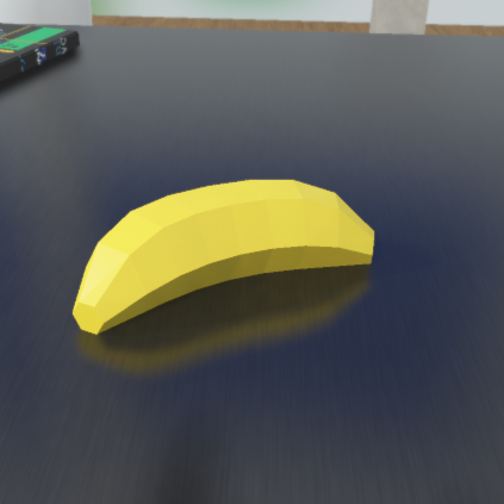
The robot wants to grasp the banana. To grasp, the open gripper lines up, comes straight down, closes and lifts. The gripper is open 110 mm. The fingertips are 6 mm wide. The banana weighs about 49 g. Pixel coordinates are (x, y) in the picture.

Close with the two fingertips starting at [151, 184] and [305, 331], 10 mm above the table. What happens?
It's held firmly, and lifts cleanly.
